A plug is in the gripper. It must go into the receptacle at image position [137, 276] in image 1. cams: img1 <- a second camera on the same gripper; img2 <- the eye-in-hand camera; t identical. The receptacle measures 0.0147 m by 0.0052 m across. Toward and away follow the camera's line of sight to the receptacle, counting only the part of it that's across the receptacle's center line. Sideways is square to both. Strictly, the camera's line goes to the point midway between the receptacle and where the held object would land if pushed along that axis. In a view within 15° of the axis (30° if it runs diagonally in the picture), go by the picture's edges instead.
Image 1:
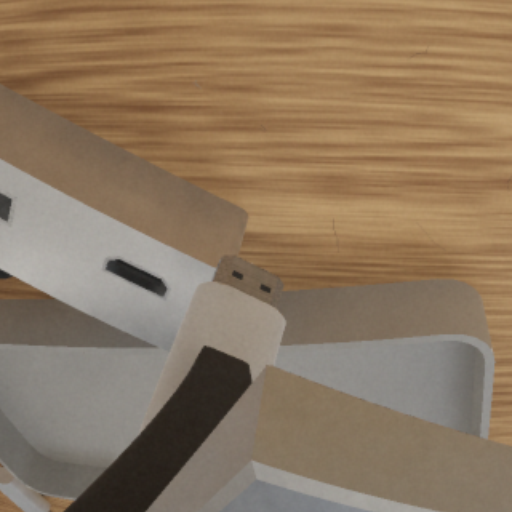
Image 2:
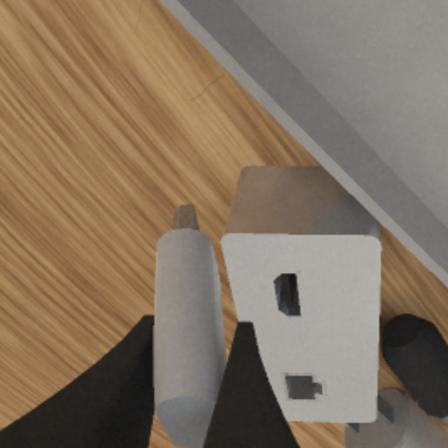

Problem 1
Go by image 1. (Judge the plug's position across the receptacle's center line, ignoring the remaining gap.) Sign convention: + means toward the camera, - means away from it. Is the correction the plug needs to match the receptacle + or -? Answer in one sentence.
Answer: The correction is -.
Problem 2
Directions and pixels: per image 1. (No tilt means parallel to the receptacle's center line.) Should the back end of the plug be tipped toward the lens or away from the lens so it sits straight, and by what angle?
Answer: Toward the lens, 13°
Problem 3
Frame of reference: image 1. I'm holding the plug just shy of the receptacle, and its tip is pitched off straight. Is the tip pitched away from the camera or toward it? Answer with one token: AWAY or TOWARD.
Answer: TOWARD
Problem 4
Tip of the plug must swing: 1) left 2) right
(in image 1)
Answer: 1
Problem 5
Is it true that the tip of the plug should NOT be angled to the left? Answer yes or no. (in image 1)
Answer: no
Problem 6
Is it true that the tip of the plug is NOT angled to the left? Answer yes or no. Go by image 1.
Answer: yes
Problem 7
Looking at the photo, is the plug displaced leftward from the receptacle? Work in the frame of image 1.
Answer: No
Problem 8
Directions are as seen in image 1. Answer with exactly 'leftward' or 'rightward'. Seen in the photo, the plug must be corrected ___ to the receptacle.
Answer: leftward
